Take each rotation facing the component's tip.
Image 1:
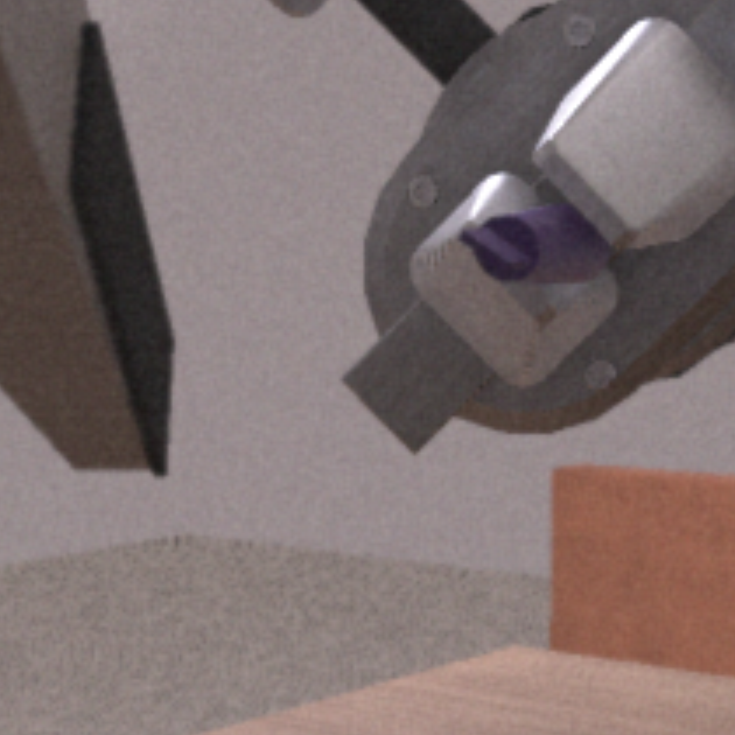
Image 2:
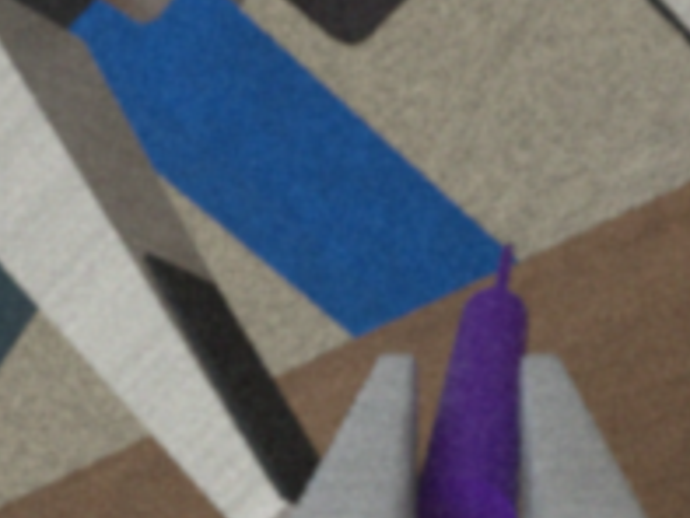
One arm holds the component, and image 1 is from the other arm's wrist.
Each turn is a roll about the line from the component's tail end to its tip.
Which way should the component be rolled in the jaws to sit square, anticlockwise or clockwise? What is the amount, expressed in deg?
Clockwise, 11°
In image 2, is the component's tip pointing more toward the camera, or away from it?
Away
